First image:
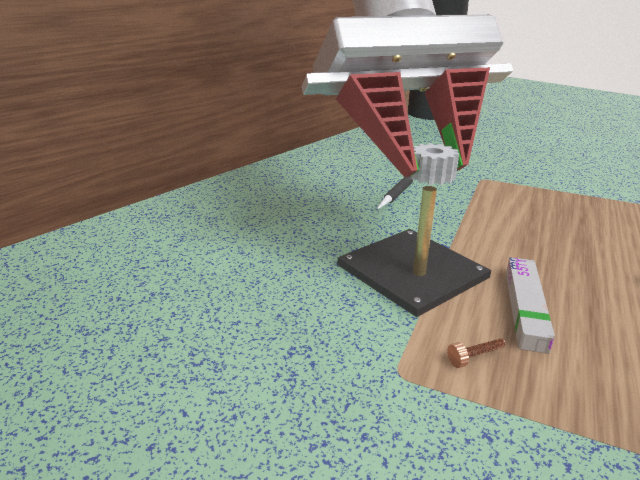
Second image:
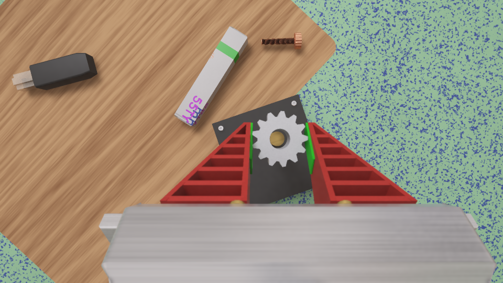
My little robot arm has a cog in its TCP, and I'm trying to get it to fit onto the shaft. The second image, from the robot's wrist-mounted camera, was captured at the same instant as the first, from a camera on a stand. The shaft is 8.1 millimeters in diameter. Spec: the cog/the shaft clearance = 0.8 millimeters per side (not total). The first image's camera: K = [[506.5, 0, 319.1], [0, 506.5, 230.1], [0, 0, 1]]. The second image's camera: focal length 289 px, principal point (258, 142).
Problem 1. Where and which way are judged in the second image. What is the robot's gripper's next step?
It's lined up and straight, so push it straight on.
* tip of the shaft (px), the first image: (429, 188)
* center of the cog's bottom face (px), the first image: (431, 176)
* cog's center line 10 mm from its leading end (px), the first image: (433, 159)
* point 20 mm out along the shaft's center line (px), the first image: (433, 155)
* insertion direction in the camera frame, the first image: [-0.01, 0.88, 0.47]
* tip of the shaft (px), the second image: (277, 138)
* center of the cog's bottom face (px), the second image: (277, 138)
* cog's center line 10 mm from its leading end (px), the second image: (279, 138)
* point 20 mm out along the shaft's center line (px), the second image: (279, 138)
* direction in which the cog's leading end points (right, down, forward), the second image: [0.00, -0.01, 1.00]
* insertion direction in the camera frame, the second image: [0.00, -0.01, 1.00]
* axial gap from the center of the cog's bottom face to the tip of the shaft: 7.6 mm
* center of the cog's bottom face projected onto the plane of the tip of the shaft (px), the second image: (276, 138)
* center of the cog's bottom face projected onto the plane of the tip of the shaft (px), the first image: (429, 188)
